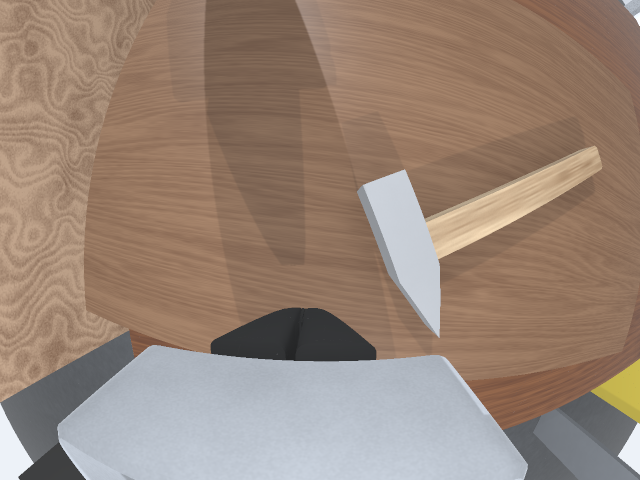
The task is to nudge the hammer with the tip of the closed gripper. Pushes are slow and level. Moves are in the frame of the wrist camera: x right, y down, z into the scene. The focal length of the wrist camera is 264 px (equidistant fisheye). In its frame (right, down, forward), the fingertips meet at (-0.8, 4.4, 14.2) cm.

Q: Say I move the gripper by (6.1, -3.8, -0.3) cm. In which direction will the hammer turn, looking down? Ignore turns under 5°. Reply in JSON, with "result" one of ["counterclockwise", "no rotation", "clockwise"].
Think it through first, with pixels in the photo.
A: The push goes from (304, 319) to (415, 250).
In the photo, it goes mostly right.
The center of mass is at (425, 236). Projected to the push's height, it's at (431, 236).
The push's line passes through the center of mass.
Pushing right, through the center of mass, slides it with almost no turn.
Answer: {"result": "no rotation"}
